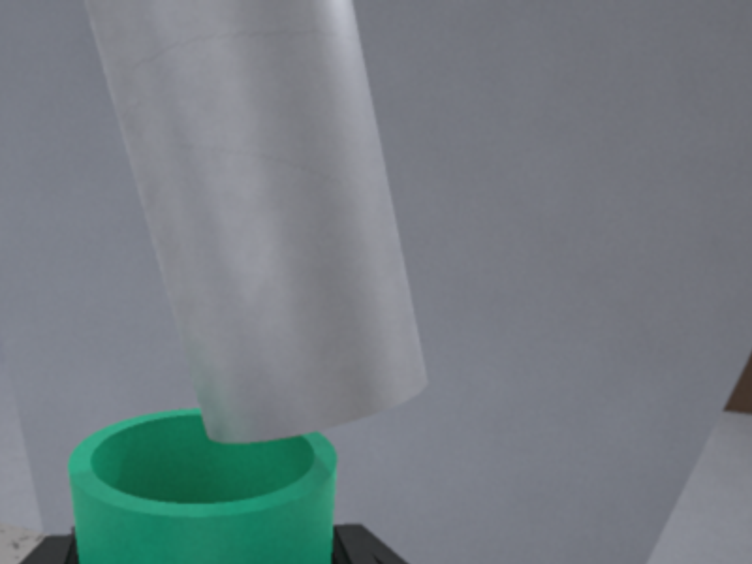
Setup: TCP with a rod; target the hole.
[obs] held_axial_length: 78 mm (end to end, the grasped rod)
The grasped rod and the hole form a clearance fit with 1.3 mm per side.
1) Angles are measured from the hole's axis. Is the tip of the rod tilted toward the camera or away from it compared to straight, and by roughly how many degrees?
Toward the camera, 9°

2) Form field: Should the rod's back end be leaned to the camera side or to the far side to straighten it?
The back end should be leaned 9° to the camera side.

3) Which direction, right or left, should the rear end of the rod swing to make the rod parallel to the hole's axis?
Right

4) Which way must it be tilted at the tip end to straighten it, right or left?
left

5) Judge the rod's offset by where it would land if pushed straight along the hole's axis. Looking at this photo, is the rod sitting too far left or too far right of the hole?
It's sitting too far right.

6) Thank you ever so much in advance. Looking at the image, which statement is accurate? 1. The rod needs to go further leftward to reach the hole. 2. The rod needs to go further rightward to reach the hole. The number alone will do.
1
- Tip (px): (313, 405)
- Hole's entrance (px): (202, 451)
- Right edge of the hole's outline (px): (314, 452)
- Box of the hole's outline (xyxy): [90, 414, 314, 503]
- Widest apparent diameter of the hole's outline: 224 px
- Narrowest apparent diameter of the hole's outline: 90 px
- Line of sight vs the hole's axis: 67 degrees
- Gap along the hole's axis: 7.7 mm
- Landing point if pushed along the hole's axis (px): (310, 458)
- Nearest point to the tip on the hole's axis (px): (200, 400)
